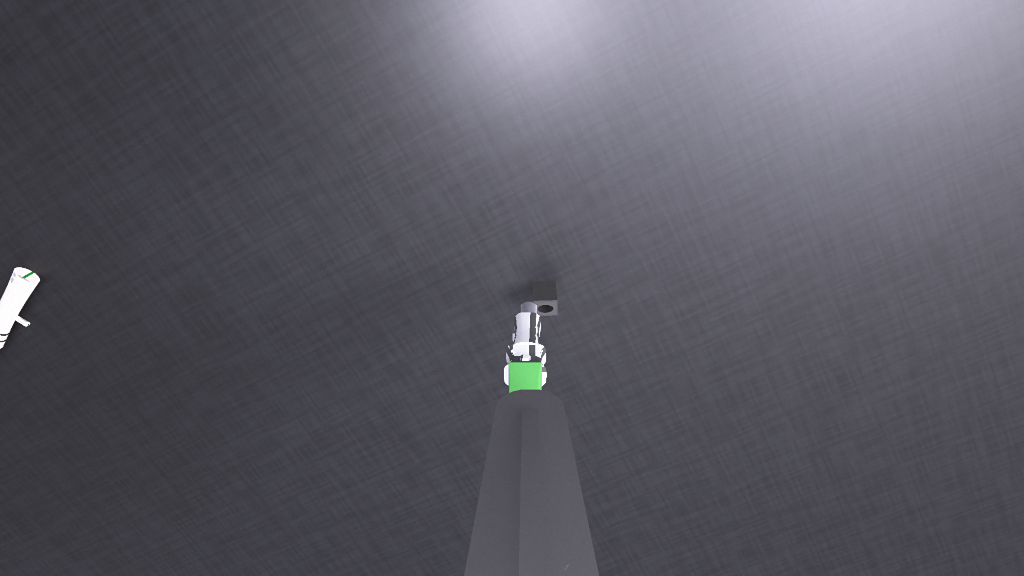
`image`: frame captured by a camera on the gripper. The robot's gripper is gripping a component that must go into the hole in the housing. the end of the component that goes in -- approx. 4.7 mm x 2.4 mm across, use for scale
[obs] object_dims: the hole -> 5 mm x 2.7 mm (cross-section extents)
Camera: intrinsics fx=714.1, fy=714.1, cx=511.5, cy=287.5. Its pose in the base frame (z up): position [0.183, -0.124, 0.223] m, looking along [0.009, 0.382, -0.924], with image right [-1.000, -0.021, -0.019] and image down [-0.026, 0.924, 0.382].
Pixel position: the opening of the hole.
(545, 308)

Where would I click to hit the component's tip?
(528, 303)

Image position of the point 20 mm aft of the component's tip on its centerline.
(527, 334)

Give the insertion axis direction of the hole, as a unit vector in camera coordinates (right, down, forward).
[0.02, -0.38, 0.92]

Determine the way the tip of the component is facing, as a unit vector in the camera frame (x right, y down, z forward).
[0.04, -0.37, 0.93]

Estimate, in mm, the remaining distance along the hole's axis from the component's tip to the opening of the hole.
18.3 mm

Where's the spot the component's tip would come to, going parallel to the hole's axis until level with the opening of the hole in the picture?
(528, 280)

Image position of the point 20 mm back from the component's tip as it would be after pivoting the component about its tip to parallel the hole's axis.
(528, 334)

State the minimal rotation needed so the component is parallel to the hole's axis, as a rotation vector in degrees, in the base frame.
[0, -1, 0]

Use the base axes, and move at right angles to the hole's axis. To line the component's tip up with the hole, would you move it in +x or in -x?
-x

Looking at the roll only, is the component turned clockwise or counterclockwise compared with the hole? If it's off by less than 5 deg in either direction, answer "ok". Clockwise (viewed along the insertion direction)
ok

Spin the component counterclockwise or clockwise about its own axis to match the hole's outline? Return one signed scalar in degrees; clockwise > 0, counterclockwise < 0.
-2

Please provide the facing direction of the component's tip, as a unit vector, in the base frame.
[-0.02, 0.01, -1.00]

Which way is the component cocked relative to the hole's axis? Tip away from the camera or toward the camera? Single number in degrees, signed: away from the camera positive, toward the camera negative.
0

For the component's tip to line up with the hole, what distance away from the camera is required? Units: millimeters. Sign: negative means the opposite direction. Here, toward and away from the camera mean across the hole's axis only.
9.9

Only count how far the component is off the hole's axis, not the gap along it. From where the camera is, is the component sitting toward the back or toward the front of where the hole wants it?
front

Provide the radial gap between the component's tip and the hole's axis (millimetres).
11.1 mm
